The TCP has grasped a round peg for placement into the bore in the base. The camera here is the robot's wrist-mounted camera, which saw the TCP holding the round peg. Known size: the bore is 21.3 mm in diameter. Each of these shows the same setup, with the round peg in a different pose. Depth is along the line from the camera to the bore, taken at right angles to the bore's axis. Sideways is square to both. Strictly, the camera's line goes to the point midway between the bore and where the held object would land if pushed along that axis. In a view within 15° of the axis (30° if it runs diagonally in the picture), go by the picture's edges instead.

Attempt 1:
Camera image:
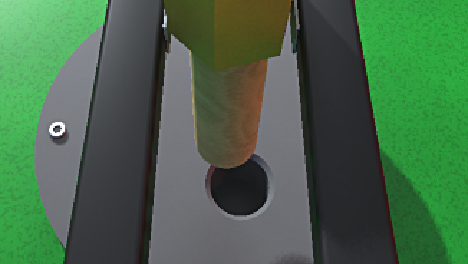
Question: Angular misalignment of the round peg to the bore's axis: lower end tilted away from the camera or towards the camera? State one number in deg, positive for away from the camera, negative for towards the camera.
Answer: 2

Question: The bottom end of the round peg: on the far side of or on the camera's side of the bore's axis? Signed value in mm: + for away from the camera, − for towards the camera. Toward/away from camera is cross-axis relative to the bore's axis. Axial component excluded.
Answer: 3.9

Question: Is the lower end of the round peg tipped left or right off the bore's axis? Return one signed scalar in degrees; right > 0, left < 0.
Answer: 2

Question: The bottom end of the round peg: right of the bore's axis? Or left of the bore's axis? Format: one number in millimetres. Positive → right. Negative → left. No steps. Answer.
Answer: -7.3
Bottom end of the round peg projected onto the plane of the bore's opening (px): [221, 169]

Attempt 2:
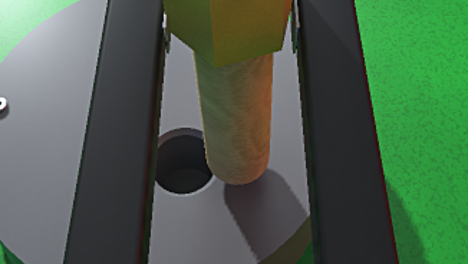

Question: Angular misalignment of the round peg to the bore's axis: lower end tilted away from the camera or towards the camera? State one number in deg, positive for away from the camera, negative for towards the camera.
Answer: 4

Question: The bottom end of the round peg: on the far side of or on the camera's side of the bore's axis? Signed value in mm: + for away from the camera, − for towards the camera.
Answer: -2.4

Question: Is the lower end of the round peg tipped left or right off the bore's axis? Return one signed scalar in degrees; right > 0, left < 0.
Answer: 2

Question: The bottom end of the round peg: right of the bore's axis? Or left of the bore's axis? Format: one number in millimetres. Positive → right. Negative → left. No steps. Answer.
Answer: 17.5
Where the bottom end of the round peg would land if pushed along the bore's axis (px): [237, 164]

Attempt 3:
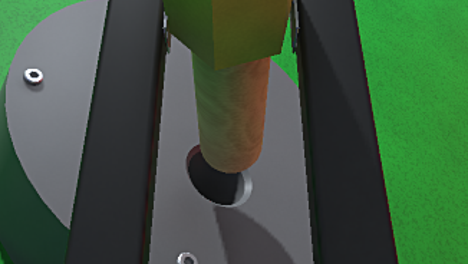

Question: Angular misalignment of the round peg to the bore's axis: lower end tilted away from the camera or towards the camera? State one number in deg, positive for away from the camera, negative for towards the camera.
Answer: 29

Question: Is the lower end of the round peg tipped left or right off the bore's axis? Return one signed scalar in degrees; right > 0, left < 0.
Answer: 14

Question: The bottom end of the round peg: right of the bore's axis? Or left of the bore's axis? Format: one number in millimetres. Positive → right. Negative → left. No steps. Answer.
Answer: -2.8
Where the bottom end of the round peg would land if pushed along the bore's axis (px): [211, 169]
